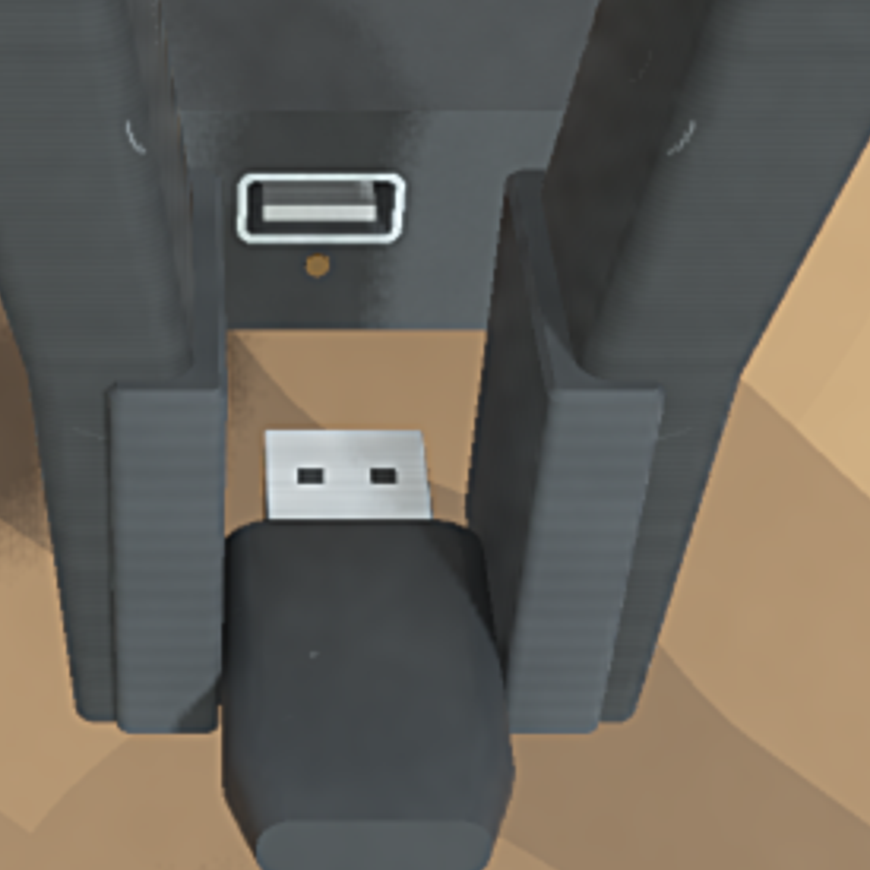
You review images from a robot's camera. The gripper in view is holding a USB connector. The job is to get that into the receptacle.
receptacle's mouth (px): [320, 208]
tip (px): [341, 453]
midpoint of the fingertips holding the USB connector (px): [347, 614]
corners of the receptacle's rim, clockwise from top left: [246, 180], [397, 180], [392, 235], [245, 235]
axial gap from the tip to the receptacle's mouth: 0.0344 m
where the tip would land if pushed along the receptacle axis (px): [320, 206]

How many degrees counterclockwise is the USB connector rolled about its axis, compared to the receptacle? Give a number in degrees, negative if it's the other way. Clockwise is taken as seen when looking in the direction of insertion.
0

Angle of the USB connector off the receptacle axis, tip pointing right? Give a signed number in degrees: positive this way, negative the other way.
0

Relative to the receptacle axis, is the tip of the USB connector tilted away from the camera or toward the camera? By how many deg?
0 deg

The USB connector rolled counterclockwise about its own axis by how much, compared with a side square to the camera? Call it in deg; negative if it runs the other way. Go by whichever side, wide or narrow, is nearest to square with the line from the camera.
-7

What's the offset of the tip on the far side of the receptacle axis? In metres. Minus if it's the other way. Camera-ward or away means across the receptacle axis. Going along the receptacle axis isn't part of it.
-0.0001
